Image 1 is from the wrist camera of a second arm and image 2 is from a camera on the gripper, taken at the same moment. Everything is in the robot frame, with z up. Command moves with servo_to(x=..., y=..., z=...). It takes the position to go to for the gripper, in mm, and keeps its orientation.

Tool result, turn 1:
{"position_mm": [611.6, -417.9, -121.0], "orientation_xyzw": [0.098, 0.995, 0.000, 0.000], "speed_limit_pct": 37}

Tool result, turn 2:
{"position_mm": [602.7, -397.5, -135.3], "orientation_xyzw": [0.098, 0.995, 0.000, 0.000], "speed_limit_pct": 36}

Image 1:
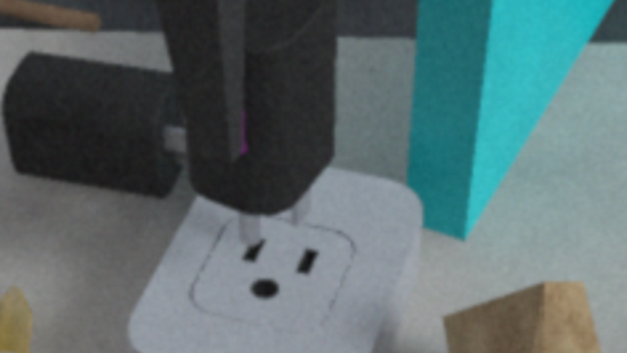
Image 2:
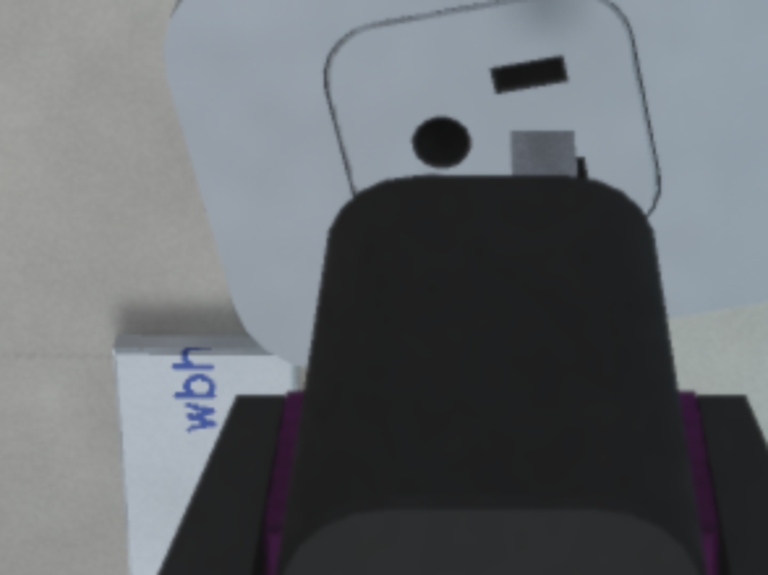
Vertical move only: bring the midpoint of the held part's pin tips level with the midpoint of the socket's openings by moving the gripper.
servo_to(x=602.7, y=-397.5, z=-149.3)

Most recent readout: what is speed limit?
36%

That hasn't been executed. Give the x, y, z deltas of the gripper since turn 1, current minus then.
[-8.9, 20.4, -14.3]
